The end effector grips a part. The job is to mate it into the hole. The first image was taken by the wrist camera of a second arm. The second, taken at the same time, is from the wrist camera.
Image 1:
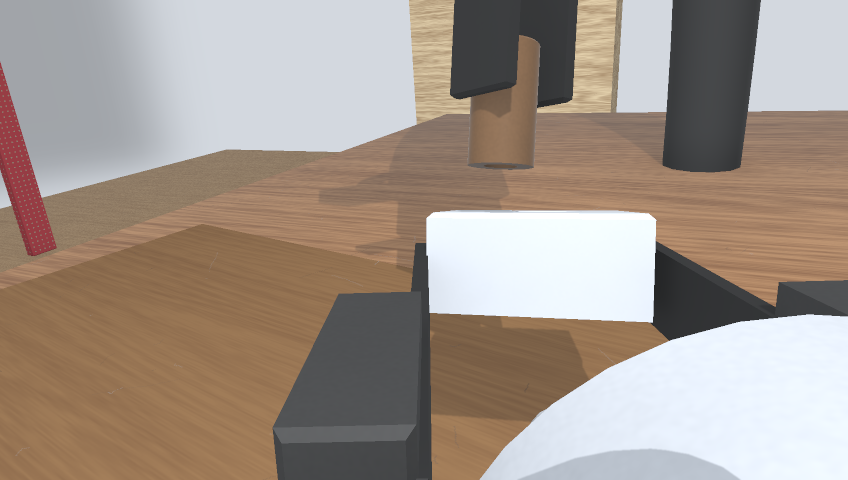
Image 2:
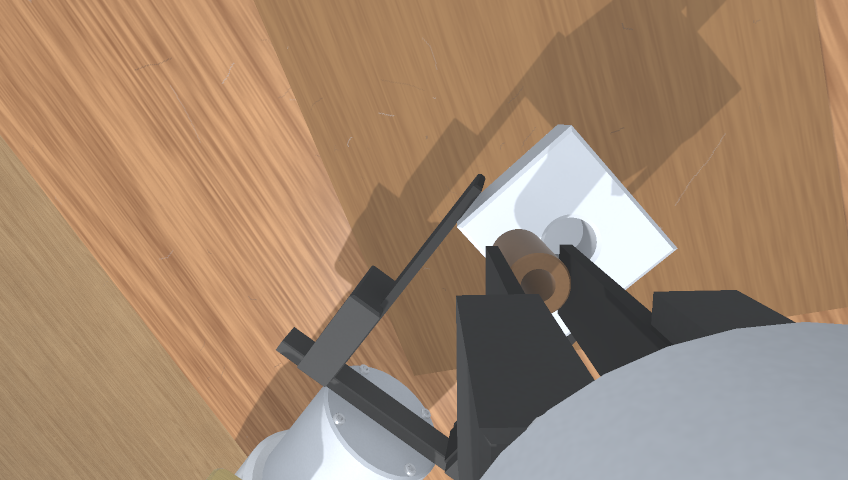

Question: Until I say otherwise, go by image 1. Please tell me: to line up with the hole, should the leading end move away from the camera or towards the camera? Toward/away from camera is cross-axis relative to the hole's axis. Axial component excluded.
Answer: away

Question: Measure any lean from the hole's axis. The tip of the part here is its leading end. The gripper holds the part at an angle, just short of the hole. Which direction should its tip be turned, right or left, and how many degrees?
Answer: Right, 2 degrees

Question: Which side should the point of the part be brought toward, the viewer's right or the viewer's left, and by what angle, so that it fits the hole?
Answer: The viewer's right, 2°

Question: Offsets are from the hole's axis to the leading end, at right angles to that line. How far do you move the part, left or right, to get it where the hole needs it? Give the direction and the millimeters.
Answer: 11.6 mm right

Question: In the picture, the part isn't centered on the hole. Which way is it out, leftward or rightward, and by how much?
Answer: Leftward, 11.6 mm
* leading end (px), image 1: (500, 166)
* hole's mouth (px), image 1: (544, 211)
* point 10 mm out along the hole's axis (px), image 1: (545, 174)
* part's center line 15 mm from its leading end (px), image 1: (503, 106)
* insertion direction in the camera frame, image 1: [0.00, 1.00, 0.07]
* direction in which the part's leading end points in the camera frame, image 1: [-0.05, 1.00, 0.04]
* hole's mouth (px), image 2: (571, 244)
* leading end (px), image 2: (517, 255)
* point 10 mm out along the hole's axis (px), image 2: (577, 251)
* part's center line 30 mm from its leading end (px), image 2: (537, 285)
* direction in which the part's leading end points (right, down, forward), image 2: [0.00, -0.22, 0.98]
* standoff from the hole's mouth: 11.5 mm
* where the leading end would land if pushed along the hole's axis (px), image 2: (513, 247)
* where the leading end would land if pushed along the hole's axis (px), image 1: (499, 212)
